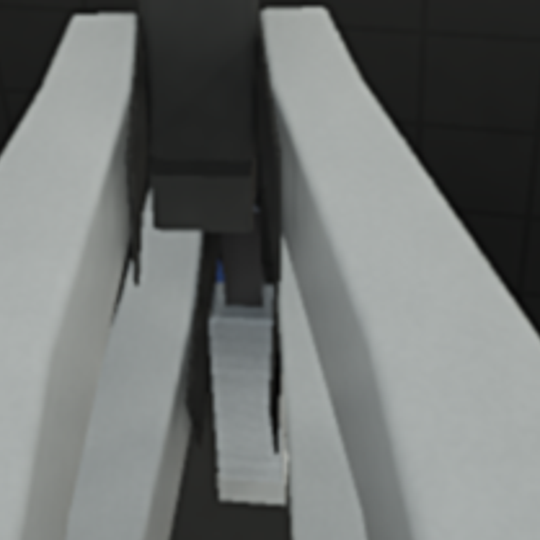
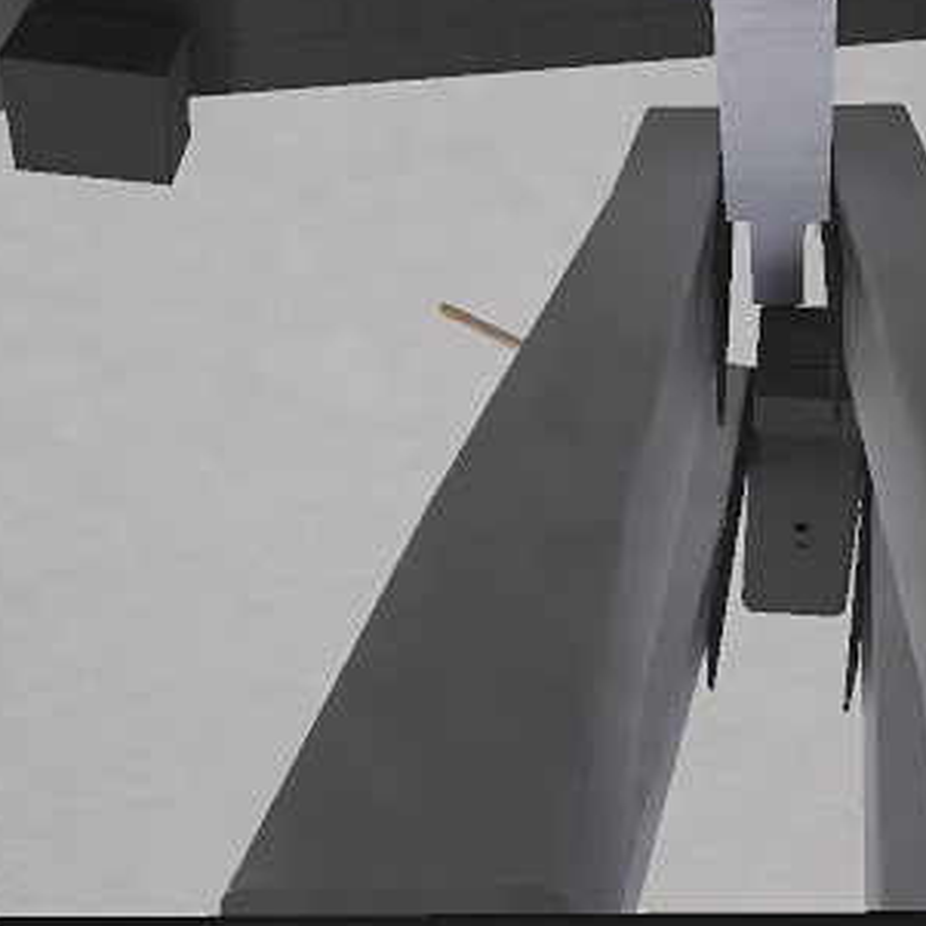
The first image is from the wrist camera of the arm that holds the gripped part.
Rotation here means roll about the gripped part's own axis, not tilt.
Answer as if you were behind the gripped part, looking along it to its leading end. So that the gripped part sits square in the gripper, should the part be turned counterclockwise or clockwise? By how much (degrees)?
counterclockwise, 4.8 degrees

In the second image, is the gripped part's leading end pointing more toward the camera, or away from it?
toward

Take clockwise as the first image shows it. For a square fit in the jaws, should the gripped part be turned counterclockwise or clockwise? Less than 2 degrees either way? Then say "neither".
counterclockwise
